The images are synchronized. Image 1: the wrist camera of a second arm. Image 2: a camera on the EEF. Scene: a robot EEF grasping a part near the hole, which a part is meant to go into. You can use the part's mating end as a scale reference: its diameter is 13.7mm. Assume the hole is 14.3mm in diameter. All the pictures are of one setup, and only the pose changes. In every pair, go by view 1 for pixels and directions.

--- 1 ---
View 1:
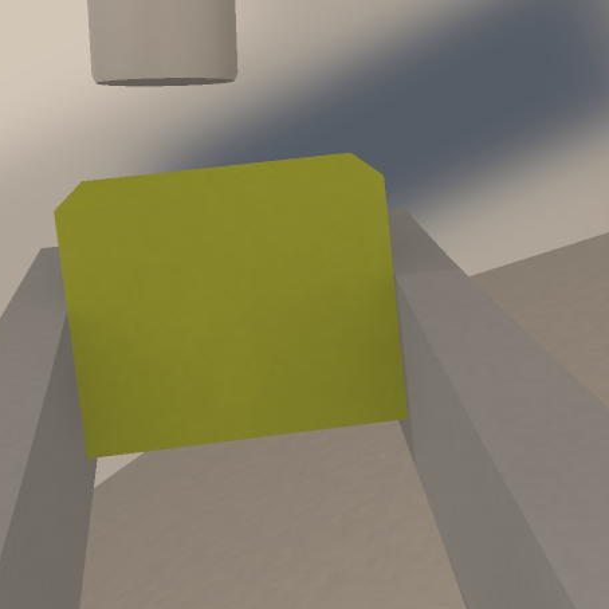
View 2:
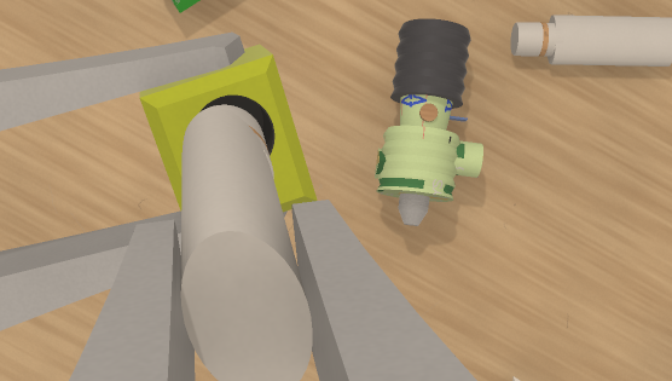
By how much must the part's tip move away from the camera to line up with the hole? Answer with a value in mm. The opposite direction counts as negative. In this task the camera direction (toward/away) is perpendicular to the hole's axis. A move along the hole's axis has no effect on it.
2.1

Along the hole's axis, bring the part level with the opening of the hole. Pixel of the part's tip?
x=177, y=175

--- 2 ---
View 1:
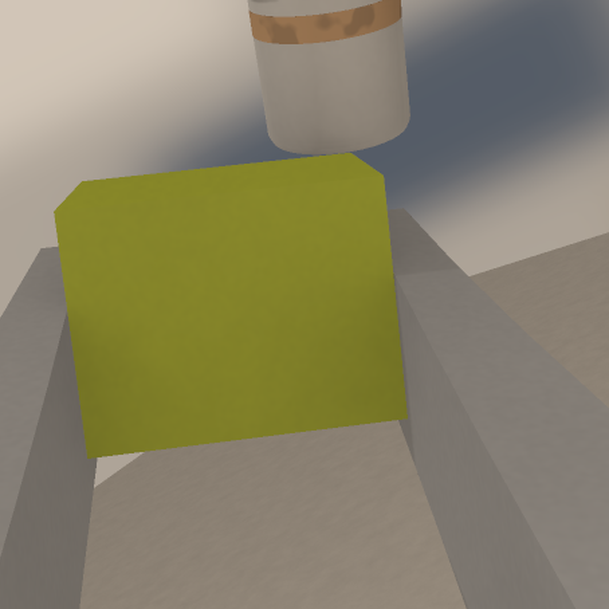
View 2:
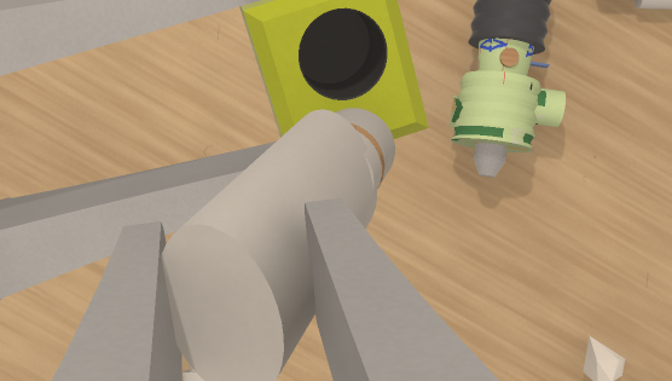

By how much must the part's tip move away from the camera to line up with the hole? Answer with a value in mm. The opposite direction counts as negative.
1.7

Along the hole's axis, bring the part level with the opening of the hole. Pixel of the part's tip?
x=342, y=157

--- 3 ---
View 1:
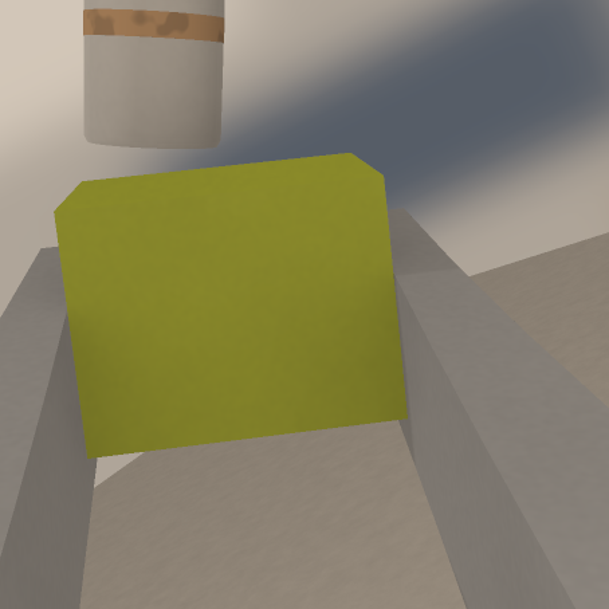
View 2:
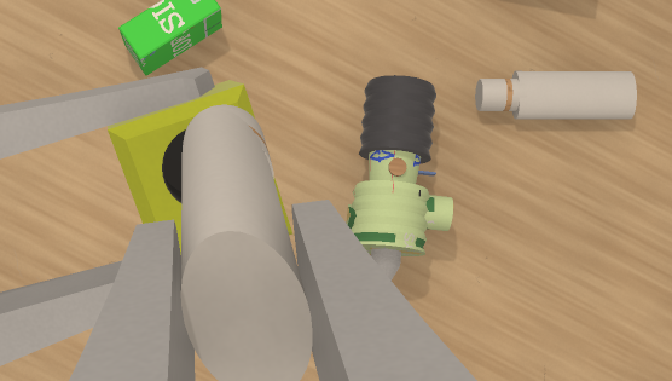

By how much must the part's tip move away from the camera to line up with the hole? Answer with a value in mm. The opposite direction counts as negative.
-4.3

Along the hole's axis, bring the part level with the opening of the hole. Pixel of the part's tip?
x=157, y=179
